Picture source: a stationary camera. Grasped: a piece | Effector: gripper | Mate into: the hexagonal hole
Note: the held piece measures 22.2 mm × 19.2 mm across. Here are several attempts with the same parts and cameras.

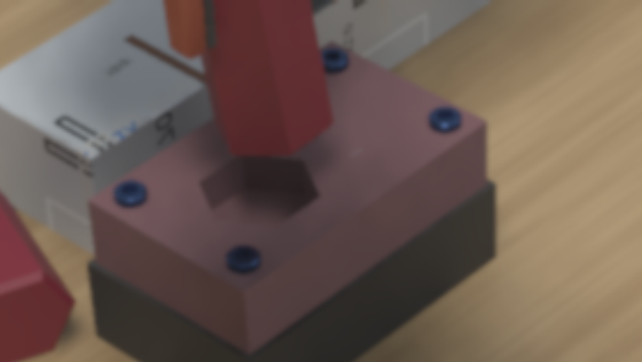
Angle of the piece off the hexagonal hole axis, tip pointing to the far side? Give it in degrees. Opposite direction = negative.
-4
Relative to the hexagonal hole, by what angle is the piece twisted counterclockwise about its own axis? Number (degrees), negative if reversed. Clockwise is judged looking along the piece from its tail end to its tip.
0
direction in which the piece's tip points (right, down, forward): [0.15, 0.72, 0.68]

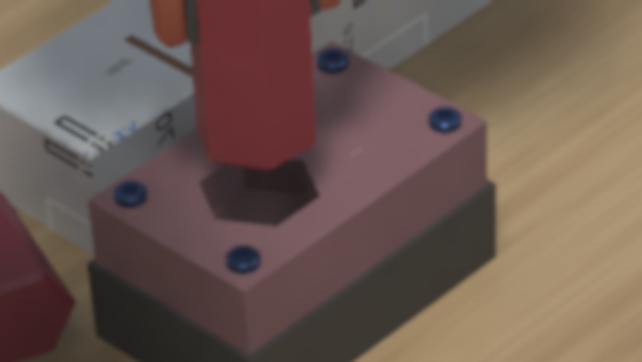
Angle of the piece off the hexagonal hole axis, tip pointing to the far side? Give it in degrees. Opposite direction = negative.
-4
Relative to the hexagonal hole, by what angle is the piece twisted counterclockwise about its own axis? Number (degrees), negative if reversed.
-3
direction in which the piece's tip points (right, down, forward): [0.02, 0.74, 0.67]

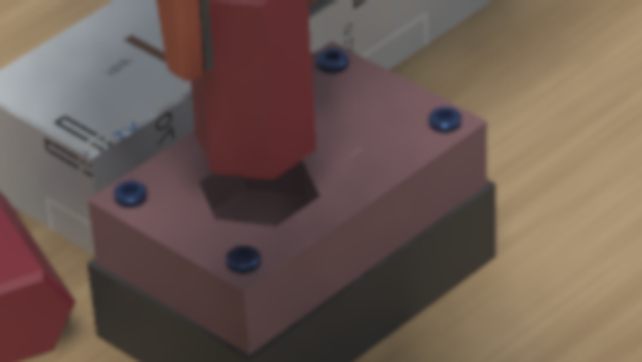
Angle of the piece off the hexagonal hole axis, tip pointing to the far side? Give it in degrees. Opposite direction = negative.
0
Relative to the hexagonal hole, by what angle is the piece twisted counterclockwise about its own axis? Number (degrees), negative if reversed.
0
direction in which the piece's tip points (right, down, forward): [0.03, 0.69, 0.73]

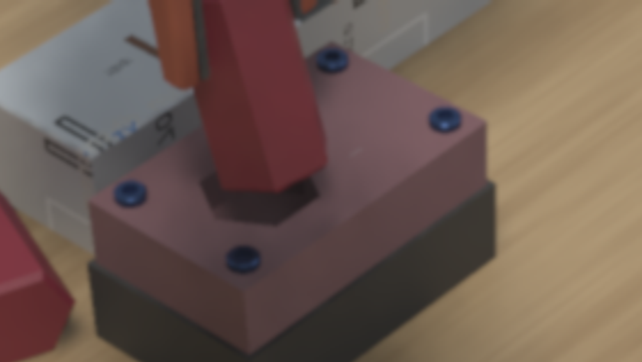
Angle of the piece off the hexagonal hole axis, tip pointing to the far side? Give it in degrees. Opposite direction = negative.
-12
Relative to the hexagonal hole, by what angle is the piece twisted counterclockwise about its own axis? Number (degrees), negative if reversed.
-14
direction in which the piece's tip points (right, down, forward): [0.24, 0.79, 0.56]

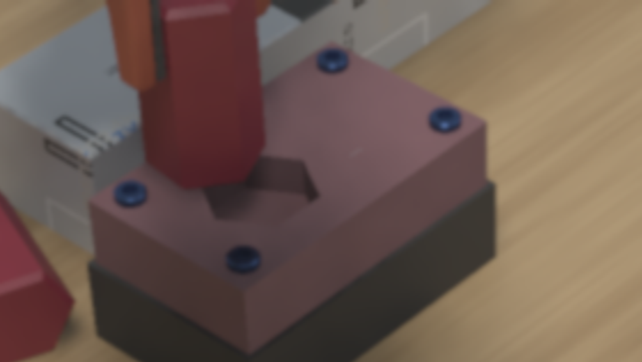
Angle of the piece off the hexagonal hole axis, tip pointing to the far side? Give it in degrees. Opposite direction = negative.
0
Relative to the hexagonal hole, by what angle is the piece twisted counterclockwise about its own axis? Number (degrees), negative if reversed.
23
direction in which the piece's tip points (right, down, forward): [0.03, 0.69, 0.73]

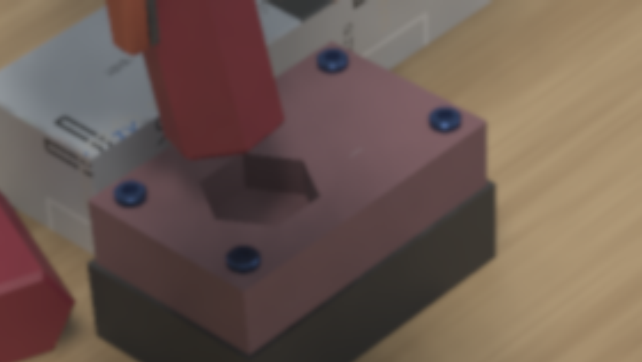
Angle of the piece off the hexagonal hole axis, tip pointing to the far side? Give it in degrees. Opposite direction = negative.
-11
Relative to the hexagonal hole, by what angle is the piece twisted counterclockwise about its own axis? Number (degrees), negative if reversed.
7
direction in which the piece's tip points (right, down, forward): [0.20, 0.79, 0.58]

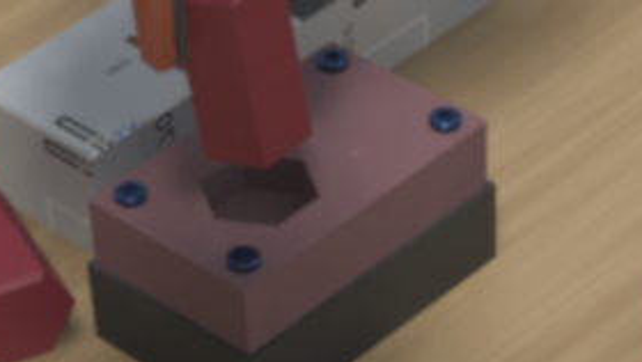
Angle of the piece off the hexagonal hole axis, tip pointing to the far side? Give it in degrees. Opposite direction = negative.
5
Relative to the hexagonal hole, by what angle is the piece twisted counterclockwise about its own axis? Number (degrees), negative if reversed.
-6
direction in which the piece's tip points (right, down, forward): [0.12, 0.61, 0.78]

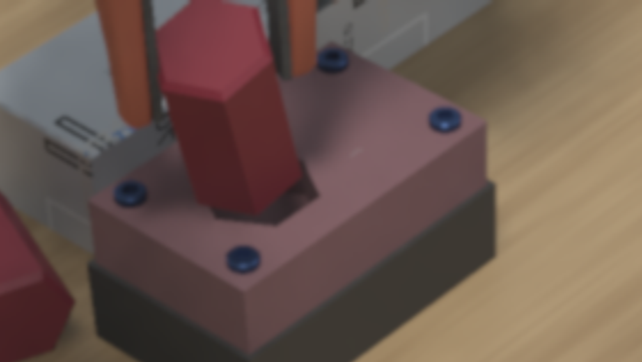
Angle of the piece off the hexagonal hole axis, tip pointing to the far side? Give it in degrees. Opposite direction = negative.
20
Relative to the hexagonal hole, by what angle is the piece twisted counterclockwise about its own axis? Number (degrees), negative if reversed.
-5
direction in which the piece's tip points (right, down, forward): [0.11, 0.39, 0.91]
